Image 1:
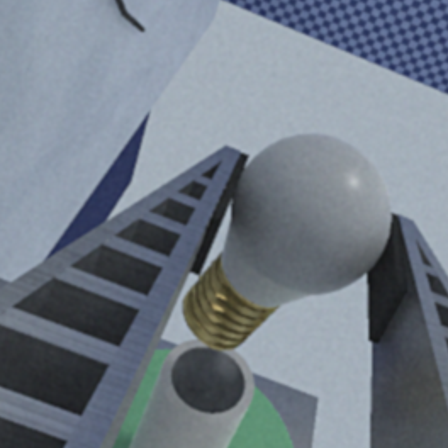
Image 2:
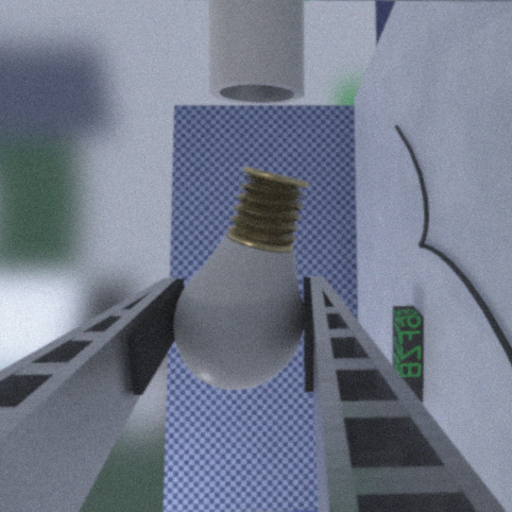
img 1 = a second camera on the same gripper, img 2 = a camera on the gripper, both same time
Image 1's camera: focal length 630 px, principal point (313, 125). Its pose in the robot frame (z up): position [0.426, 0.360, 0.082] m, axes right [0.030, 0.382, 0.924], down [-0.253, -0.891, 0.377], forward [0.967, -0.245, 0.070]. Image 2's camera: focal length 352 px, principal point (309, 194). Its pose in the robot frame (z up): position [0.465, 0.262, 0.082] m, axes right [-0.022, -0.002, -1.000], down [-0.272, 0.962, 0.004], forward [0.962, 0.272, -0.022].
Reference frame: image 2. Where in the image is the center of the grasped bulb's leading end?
(277, 174)
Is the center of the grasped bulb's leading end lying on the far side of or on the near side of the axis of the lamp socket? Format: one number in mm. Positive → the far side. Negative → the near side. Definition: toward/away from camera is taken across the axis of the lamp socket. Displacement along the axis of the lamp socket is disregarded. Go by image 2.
-0.7
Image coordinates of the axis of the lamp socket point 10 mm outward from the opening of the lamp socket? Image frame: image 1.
(221, 350)
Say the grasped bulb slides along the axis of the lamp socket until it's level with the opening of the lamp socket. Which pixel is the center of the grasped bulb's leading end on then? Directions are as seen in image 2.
(276, 94)
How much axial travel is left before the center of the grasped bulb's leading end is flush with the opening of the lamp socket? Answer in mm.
19.1 mm
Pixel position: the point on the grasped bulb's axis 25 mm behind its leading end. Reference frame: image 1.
(278, 248)
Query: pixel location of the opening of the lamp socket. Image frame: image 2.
(257, 94)
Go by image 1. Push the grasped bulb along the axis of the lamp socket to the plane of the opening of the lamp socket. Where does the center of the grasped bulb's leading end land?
(190, 372)
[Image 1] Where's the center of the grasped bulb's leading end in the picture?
(214, 317)
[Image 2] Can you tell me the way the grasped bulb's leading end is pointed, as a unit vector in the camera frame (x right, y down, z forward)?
[0.25, -0.97, -0.04]
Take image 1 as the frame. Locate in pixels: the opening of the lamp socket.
(208, 378)
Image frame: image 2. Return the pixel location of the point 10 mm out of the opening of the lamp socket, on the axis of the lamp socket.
(258, 136)
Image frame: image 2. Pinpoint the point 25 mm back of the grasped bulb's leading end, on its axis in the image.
(252, 273)
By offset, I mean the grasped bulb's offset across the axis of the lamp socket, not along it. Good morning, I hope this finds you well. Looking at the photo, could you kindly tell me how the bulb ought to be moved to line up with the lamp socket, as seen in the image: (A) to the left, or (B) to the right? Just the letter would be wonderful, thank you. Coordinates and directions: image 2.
A
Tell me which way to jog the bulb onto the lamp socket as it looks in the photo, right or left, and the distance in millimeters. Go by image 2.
Left, 4.5 millimeters
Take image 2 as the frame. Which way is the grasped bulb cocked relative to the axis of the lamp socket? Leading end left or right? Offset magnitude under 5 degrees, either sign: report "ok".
Right
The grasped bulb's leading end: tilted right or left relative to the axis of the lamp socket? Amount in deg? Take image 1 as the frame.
14.4 degrees left
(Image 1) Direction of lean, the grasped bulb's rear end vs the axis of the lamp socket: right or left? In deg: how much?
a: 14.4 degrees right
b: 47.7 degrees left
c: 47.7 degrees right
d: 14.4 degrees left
a
